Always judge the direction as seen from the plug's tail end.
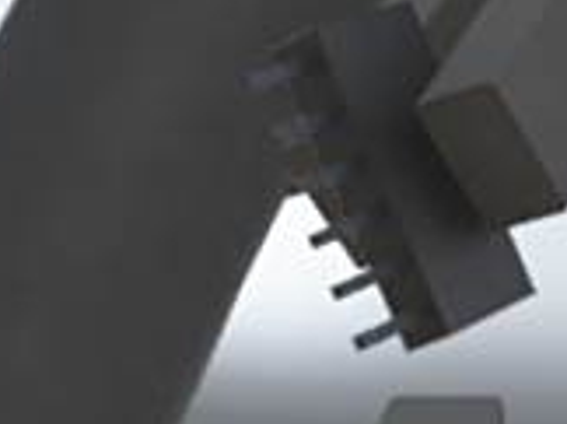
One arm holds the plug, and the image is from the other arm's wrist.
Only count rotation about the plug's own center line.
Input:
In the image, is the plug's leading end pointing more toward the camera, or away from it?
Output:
toward

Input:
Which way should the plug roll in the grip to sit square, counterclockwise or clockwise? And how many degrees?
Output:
6° counterclockwise

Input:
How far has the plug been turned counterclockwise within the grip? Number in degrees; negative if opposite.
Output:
-6
